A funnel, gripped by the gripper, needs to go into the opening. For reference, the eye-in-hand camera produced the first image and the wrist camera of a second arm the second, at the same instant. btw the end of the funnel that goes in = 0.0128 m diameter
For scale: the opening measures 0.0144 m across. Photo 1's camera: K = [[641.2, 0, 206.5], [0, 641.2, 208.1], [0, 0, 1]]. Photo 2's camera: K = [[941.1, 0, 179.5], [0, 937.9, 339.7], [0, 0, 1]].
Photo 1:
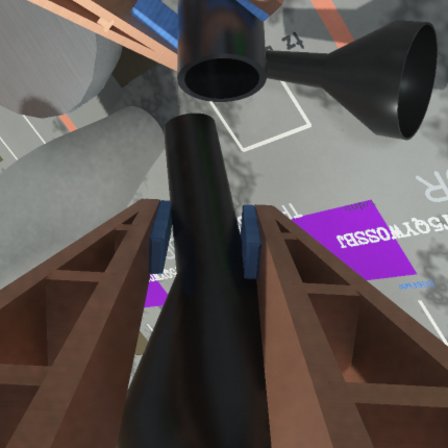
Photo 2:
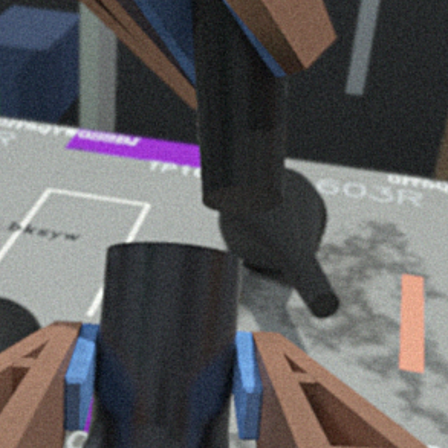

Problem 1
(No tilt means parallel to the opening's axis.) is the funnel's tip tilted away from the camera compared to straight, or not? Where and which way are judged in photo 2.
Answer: no
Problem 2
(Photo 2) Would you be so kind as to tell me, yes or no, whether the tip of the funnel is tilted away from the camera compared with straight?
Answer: No
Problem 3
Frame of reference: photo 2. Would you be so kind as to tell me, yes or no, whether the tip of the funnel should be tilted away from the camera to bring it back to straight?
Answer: Yes
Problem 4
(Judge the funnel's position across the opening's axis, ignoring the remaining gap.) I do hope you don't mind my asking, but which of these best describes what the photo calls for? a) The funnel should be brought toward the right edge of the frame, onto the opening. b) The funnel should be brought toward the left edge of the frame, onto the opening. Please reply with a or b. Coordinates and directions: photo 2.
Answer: b
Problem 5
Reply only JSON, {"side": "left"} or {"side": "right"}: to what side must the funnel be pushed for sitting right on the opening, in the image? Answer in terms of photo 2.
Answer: {"side": "left"}
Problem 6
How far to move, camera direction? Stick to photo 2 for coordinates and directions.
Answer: 2.4 mm away from the camera.
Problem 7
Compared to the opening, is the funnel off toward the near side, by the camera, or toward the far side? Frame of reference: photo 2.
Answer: Toward the near side, 2.4 mm.
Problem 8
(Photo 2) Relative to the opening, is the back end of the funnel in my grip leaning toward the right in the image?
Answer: No
